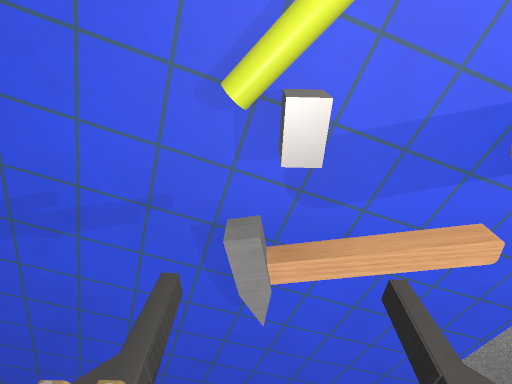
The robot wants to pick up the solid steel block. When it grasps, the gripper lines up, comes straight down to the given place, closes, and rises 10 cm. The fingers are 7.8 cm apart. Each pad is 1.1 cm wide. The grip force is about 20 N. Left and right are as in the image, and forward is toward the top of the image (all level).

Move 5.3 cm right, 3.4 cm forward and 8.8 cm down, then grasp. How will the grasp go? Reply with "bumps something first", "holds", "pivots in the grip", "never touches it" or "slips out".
bumps something first
